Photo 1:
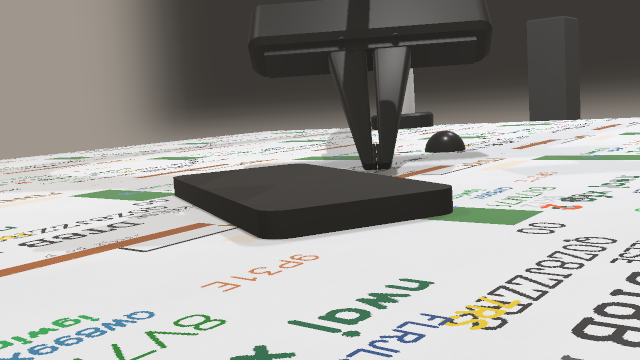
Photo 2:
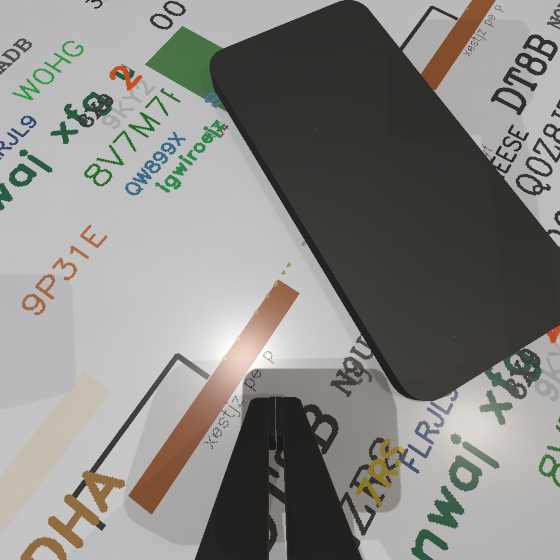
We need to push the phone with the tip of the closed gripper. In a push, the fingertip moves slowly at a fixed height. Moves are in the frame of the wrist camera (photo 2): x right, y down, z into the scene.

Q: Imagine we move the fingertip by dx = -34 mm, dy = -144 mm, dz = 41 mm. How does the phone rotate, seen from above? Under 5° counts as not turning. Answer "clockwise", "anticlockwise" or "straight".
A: straight
